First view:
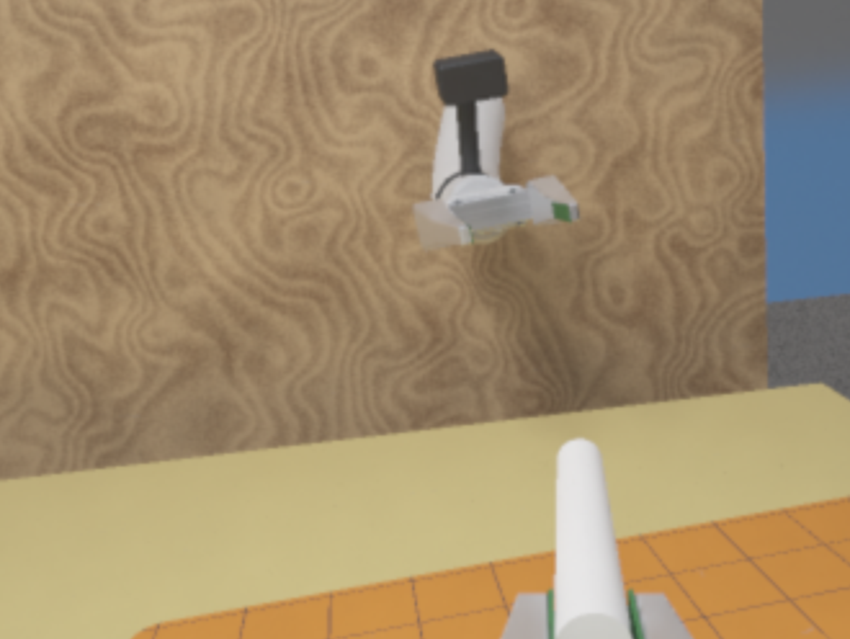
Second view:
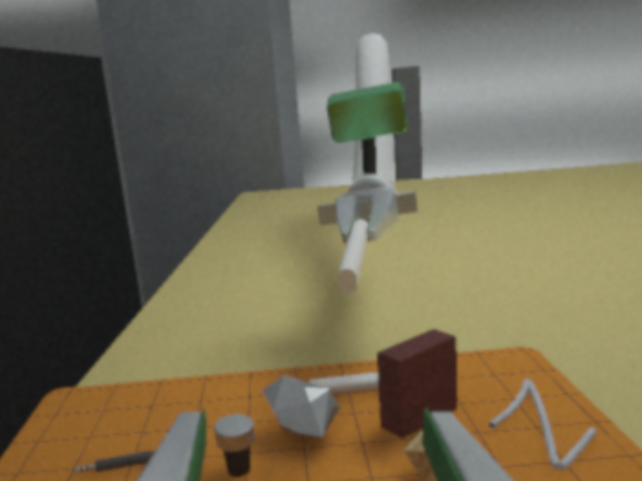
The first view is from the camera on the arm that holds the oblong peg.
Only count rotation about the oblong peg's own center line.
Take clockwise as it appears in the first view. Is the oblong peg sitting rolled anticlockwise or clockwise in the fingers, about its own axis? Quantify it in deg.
anticlockwise, 5 degrees

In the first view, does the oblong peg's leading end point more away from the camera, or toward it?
away
